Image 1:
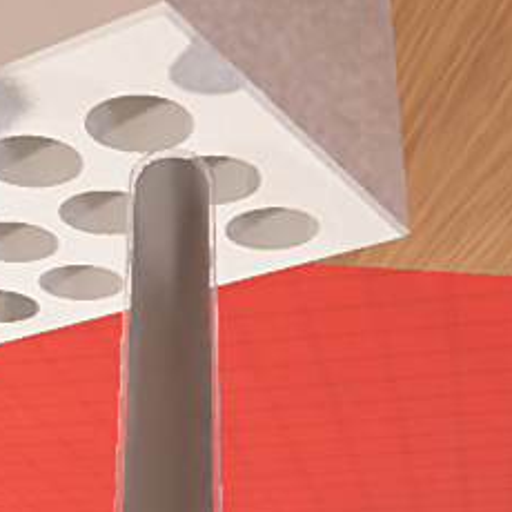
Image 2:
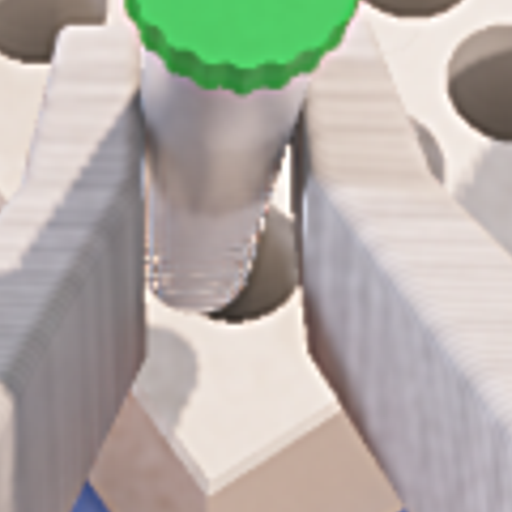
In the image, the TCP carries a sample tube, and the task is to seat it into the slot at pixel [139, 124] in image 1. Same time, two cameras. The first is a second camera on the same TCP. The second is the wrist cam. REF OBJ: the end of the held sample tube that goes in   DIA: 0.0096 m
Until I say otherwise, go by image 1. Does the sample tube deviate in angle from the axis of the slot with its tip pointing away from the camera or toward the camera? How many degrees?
16° away
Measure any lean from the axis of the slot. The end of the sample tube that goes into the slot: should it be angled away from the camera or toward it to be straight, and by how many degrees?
Toward the camera, 16°
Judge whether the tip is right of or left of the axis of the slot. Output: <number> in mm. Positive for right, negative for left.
3.7
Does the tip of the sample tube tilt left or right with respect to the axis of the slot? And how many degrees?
1° right
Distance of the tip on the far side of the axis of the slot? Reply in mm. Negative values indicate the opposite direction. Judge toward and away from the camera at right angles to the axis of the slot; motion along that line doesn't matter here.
-4.4
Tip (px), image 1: (171, 175)
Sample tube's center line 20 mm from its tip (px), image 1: (170, 315)
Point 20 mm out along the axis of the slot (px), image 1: (137, 280)
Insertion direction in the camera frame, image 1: [0.00, -0.92, 0.40]
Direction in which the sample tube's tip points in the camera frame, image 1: [0.01, -0.77, 0.64]
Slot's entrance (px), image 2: (233, 257)
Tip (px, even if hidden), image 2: (194, 260)
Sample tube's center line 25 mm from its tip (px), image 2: (202, 211)
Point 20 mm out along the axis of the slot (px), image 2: (238, 158)
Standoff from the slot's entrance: 9.2 mm
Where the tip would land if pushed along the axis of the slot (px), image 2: (193, 303)
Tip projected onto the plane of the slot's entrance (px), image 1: (171, 104)
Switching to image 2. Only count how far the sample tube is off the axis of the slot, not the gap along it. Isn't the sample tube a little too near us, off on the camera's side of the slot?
Yes
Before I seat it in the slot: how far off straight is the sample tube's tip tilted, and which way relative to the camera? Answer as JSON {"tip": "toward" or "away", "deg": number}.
{"tip": "away", "deg": 16}
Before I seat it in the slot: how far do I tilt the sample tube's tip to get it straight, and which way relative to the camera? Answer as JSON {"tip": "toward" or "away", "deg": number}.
{"tip": "toward", "deg": 16}
